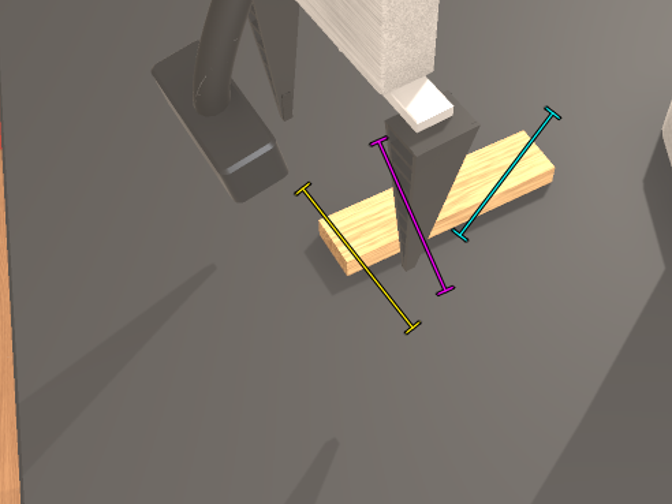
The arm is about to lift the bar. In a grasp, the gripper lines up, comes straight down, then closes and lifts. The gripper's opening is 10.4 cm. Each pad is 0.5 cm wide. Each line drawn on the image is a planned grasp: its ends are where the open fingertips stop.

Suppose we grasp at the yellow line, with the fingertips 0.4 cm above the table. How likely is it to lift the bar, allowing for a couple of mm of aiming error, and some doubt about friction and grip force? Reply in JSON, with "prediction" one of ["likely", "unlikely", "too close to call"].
{"prediction": "likely"}
